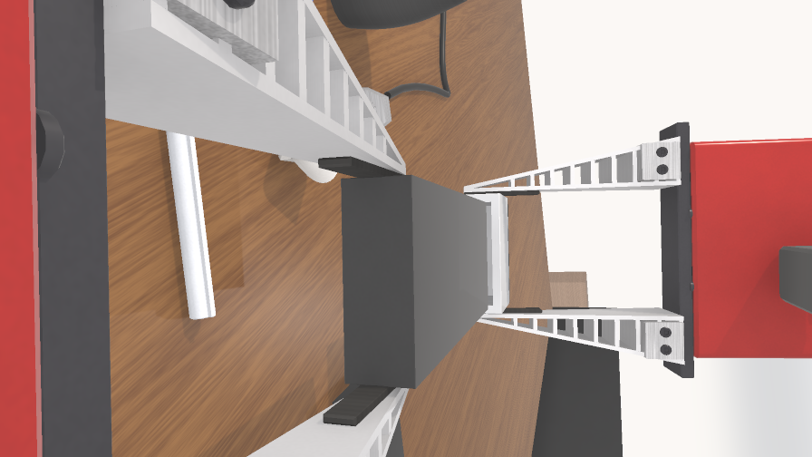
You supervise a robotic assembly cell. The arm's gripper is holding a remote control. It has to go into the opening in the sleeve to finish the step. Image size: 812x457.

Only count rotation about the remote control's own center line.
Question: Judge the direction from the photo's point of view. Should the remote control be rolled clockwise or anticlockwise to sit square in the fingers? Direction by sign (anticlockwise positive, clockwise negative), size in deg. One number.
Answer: 0
